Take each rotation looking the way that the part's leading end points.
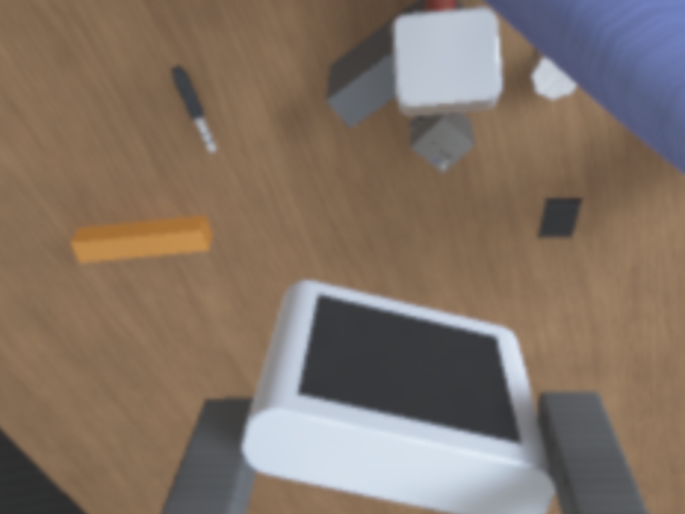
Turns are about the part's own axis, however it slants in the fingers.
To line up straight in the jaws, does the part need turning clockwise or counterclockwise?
Counterclockwise

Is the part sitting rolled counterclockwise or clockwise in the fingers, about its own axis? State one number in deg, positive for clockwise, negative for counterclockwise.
17
